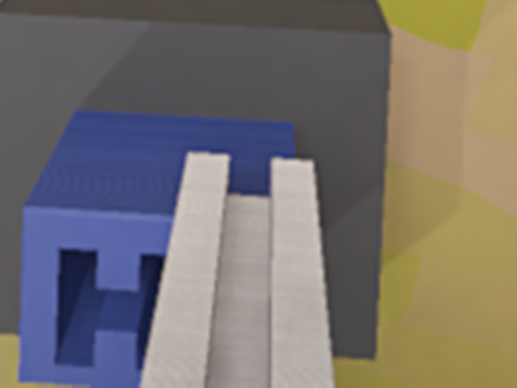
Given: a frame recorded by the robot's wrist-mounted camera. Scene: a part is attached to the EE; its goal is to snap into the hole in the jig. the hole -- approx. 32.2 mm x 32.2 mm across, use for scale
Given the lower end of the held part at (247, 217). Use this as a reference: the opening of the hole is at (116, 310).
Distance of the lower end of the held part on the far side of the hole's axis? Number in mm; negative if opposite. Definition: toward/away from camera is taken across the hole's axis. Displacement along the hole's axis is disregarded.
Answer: -33.0
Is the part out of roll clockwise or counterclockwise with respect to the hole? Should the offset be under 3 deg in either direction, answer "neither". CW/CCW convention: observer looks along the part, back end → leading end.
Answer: neither
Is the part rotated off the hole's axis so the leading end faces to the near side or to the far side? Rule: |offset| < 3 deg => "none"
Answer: none
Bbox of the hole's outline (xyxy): [54, 248, 179, 372]
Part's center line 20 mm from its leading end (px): (244, 275)
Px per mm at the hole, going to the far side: 3.7
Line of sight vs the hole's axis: 41 deg
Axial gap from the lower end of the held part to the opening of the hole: 2.2 mm
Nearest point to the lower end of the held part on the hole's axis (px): (114, 317)
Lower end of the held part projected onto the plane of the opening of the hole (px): (247, 212)
